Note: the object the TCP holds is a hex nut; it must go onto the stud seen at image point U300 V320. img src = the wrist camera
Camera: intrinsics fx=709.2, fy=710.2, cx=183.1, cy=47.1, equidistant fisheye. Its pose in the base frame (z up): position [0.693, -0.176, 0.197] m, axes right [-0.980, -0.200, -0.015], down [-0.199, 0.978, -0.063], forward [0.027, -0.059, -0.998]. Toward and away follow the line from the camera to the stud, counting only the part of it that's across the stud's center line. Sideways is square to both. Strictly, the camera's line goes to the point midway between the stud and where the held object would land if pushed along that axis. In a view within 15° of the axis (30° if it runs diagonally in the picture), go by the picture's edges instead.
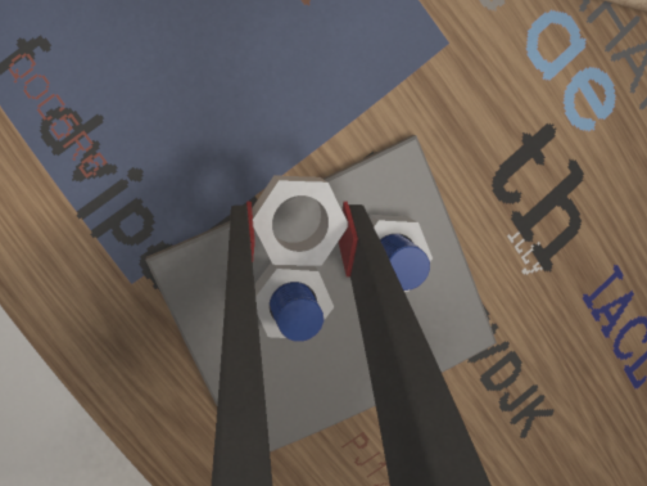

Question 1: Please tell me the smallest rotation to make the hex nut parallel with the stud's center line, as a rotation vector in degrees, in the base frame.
[0, 0, 0]

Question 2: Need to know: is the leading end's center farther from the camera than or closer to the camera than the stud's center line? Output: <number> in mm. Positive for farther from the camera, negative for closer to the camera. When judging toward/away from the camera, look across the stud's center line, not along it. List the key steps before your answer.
Leading end at (294, 216), stud at (300, 320)
Gap along the axis ≈ 1.2 mm
Pushed straight on, it lands at (293, 215)
Its miss has a component of 94.6 px closer to the camera
Scale that way ≈ 3.89 px/mm
Offset = 94.6 / 3.89 = 24.3 mm
=> -24.3

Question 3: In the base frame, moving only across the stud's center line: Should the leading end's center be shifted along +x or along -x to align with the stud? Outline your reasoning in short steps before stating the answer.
Move right ≈ -11.4 mm, along [-0.75, -0.67, 0.00]
Move farther from the camera ≈ 24.3 mm, along [-0.67, 0.75, 0.00]
x: -11.4 × -0.75 + 24.3 × -0.67 = -7.7 mm
=> -x

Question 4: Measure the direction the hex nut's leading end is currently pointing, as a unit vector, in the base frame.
[0.00, 0.00, -1.00]

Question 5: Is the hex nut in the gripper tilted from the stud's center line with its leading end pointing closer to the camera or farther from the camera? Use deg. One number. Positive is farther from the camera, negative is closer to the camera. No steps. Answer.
0

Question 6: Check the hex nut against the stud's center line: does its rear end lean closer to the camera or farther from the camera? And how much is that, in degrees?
0 degrees

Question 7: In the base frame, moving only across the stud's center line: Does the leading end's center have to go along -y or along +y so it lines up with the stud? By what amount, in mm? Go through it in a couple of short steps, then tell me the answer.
Move right ≈ -11.4 mm, along [-0.75, -0.67, 0.00]
Move farther from the camera ≈ 24.3 mm, along [-0.67, 0.75, 0.00]
y: -11.4 × -0.67 + 24.3 × 0.75 = 25.9 mm
=> 25.9 mm +y

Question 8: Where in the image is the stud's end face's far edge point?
(311, 338)

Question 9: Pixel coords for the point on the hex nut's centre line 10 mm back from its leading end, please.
(300, 223)

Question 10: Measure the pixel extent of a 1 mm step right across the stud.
4.1

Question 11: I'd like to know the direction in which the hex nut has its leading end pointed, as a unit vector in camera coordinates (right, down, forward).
[0.01, 0.06, 1.00]

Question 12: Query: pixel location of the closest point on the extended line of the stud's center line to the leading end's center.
(301, 322)
